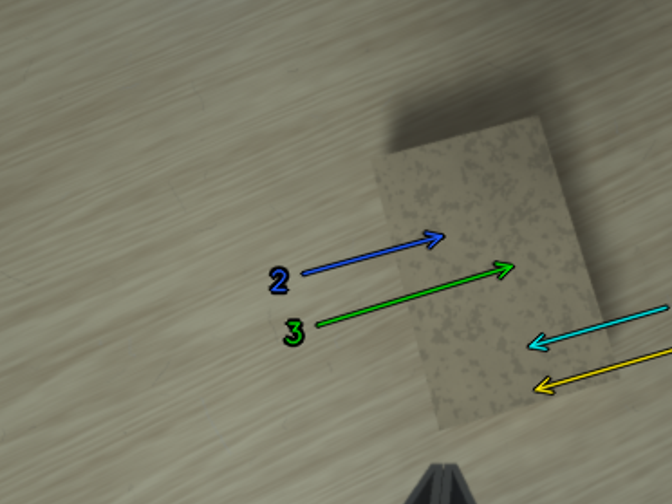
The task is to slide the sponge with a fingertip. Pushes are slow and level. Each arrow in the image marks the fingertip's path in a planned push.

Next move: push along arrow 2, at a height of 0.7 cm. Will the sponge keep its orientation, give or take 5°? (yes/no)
no

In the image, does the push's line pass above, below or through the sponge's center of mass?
Above it

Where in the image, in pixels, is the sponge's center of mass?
[490, 269]

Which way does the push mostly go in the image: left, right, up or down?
right

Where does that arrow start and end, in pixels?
From [303, 273] to [441, 236]
